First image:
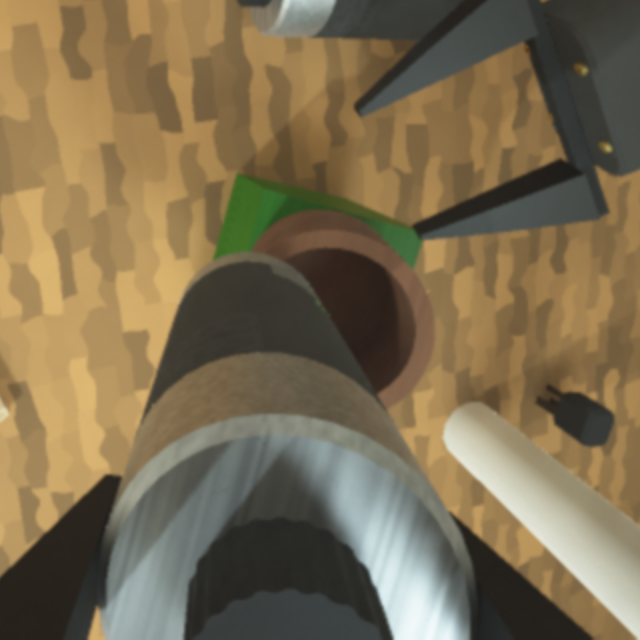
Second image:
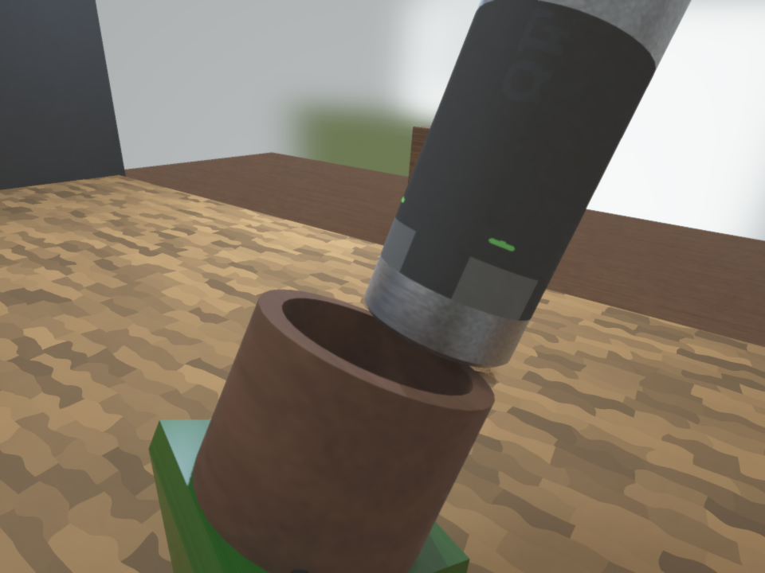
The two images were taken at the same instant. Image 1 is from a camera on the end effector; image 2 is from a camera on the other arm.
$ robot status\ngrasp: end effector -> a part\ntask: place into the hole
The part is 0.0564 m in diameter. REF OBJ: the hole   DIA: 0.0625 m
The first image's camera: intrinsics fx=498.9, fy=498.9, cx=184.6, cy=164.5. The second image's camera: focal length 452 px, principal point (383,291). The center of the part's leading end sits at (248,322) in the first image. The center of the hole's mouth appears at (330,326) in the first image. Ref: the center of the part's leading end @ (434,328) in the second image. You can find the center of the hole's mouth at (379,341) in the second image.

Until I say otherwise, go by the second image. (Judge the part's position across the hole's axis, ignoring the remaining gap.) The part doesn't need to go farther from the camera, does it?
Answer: No, it doesn't.
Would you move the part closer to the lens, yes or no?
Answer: Yes
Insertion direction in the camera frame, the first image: [0.19, -0.06, 0.98]
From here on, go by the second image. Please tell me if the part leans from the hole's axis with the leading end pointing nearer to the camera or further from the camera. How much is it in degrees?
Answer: Further, 6°
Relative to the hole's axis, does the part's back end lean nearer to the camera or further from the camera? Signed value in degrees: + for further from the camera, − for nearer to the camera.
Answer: -6
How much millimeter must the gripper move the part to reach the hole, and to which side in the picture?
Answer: 15 mm to the left
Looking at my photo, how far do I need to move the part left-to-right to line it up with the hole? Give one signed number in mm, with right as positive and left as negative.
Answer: -15 mm
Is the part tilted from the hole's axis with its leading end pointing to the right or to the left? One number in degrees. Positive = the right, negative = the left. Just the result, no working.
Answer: 1
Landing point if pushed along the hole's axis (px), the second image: (428,343)
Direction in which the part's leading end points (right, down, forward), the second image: [-0.36, 0.90, 0.25]
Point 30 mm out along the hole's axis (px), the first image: (338,360)
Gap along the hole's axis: 6 mm
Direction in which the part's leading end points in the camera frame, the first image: [0.09, -0.03, 1.00]
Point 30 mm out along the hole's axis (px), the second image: (418,251)
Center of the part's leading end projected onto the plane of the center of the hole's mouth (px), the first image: (249,317)
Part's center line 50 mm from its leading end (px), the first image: (255,380)
